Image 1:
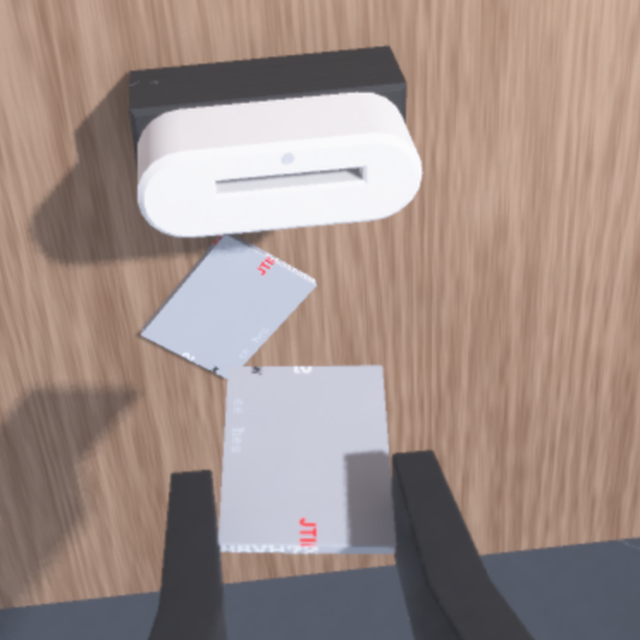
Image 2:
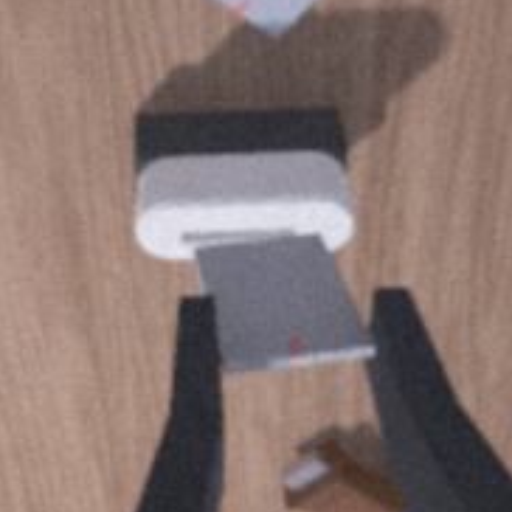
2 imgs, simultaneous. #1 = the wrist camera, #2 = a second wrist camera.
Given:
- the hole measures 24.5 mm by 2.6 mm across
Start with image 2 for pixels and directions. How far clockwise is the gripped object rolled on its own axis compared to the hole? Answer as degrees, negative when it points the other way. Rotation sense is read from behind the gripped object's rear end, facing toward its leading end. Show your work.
Across its leading end, its midline runs from x=192, y=251 to x=319, y=236
Matched to the hole, that would run from x=192, y=251 to x=319, y=236
So it's rolled about 0°
Answer: 0
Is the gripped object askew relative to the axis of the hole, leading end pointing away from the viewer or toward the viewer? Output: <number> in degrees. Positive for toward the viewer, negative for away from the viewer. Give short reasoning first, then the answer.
If it were straight, the gripped object would be seen about 43° from end-on
It's seen about 36° from end-on
Its rear end leans 43 - 36 = 7° toward the viewer, so its leading end points away from the viewer
Answer: -7
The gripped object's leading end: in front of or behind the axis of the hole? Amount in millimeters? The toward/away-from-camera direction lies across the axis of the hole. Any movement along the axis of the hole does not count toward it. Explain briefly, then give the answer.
Image 2: leading end at x=256, y=243, hole at x=239, y=236
Image 1: leading end at x=304, y=369, hole at x=289, y=182
Let g be the gap along the axis, d the offset away from image 2's camera, and s the offset to the right in image 2
s ≈ 3.2 mm
In image 2 it looks 1.7 mm out along the axis: 0.68 g + 0.74 d - 0.01 s = 1.7
In image 1 it looks 29.4 mm out along the axis: 0.53 g - 0.85 d - 0.04 s = 29.4
Solving: g = 24.0 mm, d = -19.7 mm
Answer: In front, 19.7 mm
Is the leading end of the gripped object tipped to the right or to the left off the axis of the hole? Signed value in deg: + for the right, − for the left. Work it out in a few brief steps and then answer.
Leading end at x=256, y=243
30 mm back along its center line: x=297, y=352
If it were straight, that would be at x=274, y=374
The difference has a component of 25.7 px to the right
At about 6.38 px/mm, that's 25.7 / 6.38 = 4.0 mm
Its rear end leans asin(4.0 / 30) = 8° that way, so its leading end points to the left
Answer: -8
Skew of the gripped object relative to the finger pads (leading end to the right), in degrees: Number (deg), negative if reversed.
-7
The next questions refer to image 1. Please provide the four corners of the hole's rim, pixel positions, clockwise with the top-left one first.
x=215, y=182, x=363, y=168, x=363, y=182, x=216, y=195
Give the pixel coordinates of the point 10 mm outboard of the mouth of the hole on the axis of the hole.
x=296, y=214
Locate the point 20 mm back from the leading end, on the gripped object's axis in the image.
x=305, y=475
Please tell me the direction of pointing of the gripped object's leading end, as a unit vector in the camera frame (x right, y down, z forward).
[0.07, -0.68, 0.73]
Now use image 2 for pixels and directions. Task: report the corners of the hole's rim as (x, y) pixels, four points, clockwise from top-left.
x=182, y=234, x=296, y=229, x=295, y=238, x=183, y=243
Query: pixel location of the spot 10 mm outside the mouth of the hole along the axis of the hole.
x=243, y=269
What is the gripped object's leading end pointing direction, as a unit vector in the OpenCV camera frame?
[-0.15, -0.43, 0.89]
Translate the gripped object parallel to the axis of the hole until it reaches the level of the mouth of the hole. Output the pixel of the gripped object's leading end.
x=245, y=163
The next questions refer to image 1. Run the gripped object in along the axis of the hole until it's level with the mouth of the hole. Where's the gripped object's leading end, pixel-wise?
x=287, y=279
